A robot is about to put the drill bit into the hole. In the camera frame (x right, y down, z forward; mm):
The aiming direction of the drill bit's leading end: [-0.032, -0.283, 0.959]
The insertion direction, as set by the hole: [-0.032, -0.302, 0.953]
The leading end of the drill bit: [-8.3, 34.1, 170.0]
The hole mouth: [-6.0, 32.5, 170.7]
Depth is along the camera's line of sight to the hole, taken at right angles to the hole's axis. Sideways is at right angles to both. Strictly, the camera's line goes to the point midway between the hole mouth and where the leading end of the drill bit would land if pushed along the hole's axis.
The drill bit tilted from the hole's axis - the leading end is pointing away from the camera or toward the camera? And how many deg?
1.2 degrees away
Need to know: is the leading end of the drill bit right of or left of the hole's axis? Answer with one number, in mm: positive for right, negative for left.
-2
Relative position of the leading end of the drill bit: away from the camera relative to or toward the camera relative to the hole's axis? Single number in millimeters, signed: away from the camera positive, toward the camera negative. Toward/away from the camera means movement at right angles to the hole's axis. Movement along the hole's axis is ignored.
1
